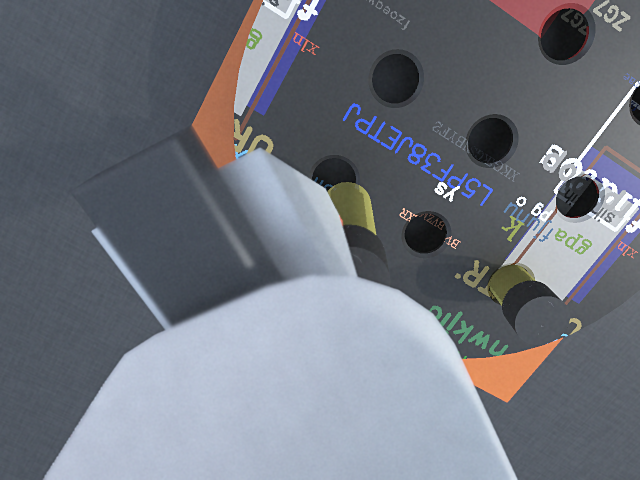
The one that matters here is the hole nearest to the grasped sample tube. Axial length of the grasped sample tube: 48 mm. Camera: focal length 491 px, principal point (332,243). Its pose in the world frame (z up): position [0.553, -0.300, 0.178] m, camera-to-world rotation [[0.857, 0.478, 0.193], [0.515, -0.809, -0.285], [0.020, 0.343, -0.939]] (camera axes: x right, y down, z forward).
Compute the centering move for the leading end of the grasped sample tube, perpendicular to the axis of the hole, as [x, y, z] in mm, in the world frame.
[-4.3, 0.6, 0.0]

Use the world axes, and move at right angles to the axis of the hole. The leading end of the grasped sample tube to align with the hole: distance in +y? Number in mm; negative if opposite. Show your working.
Move right ≈ -3.4 mm, along [0.86, 0.51, 0.00]
Move down in the image ≈ -2.8 mm, along [0.51, -0.86, 0.00]
y: -3.4 × 0.51 + -2.8 × -0.86 = 0.7 mm
Final answer: 0.7

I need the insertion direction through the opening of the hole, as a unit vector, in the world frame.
[0.00, 0.00, -1.00]

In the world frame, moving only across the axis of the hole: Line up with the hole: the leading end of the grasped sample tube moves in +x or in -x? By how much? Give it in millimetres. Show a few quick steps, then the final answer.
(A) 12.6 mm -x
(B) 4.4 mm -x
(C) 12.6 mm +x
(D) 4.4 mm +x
Move right ≈ -3.4 mm, along [0.86, 0.51, 0.00]
Move down in the image ≈ -2.8 mm, along [0.51, -0.86, 0.00]
x: -3.4 × 0.86 + -2.8 × 0.51 = -4.4 mm
Final answer: B

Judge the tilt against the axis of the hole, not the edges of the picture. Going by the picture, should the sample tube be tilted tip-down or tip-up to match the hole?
tip-down

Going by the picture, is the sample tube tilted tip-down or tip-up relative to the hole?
tip-up

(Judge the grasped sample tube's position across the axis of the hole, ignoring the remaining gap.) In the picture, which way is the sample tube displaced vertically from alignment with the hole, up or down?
Down

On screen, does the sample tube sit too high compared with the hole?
No
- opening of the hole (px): (334,181)
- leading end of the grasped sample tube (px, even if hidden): (346,204)
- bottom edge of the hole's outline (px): (334,202)
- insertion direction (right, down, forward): [-0.02, -0.34, 0.94]
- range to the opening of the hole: 16.6 cm
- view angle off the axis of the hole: 13°
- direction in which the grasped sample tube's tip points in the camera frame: [0.01, -0.42, 0.91]

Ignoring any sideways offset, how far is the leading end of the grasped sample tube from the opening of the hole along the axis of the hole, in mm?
Can't tell exactly when looking along the axis: roughly 14 to 32 mm. A side view would help.
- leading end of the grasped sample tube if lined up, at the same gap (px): (335,195)
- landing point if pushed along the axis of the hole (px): (344,189)
